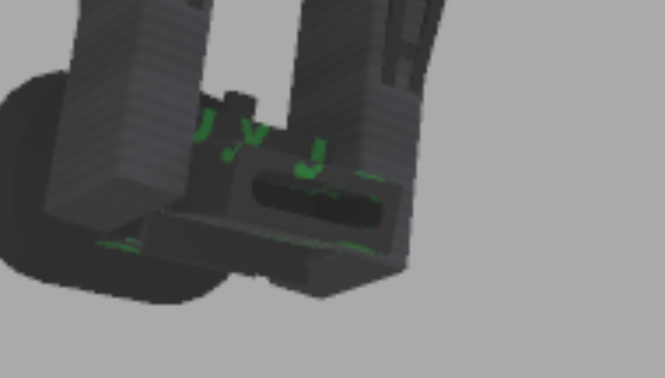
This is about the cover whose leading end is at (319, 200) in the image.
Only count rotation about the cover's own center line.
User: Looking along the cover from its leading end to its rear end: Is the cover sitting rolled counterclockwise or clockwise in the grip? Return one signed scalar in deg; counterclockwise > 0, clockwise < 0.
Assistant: 5

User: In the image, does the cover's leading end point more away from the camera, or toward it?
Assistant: Toward
